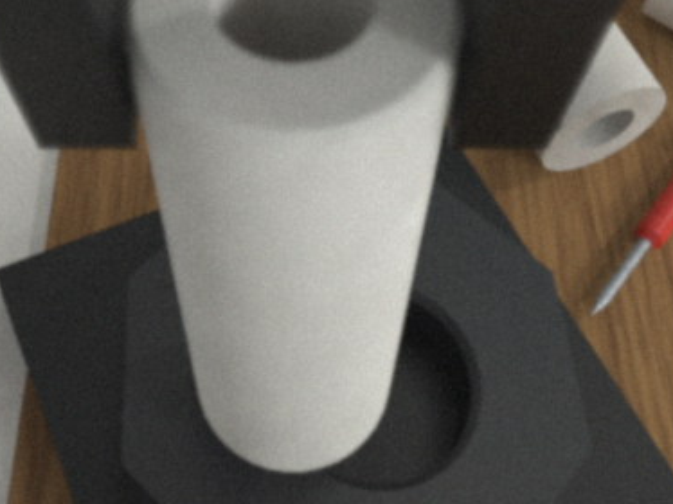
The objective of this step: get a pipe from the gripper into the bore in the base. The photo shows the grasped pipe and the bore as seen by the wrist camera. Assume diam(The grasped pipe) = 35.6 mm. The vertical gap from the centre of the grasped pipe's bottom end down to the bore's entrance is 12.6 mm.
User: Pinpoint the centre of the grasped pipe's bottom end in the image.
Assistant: (293, 373)
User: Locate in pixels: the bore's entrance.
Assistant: (374, 378)
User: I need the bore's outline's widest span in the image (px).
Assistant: 205 px
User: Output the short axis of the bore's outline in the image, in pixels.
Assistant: 188 px
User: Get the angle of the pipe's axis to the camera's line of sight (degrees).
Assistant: 20°
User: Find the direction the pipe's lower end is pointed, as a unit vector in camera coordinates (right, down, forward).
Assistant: [0.00, 0.59, 0.80]
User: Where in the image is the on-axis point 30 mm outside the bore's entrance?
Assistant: (400, 317)
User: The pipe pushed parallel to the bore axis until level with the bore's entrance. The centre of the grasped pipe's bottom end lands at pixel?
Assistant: (287, 396)
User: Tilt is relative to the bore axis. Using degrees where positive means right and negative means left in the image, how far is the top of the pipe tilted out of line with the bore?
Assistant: -5°
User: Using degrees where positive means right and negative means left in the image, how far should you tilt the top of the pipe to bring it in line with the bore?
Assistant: 5°
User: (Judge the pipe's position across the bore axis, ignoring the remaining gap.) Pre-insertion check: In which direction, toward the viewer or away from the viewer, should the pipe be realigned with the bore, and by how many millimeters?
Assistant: Away from the viewer, 9.8 mm
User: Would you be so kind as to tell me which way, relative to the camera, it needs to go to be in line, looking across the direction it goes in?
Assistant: Away from the camera
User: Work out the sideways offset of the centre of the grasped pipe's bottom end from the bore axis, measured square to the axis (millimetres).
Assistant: 17.9 mm
